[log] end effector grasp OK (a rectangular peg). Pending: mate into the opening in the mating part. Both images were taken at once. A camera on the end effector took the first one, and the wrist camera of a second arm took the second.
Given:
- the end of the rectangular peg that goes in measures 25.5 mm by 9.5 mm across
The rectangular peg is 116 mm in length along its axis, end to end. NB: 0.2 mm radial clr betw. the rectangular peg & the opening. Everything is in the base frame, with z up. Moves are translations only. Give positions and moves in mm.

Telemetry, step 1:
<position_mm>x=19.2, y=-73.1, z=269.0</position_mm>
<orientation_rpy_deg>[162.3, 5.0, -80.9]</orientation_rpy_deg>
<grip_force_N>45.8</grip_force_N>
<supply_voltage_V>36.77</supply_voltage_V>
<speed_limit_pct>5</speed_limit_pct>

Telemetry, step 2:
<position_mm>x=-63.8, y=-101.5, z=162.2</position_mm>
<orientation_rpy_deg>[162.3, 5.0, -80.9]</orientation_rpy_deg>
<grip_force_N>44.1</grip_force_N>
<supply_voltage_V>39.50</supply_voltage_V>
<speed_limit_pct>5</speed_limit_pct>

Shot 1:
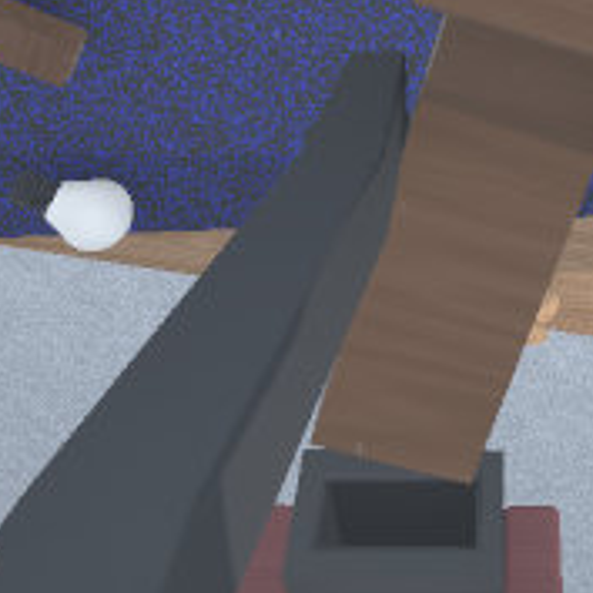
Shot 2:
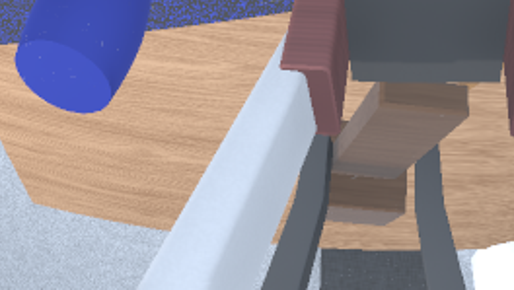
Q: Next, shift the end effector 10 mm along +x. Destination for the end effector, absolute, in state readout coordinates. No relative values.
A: x=-53.8, y=-101.5, z=162.2
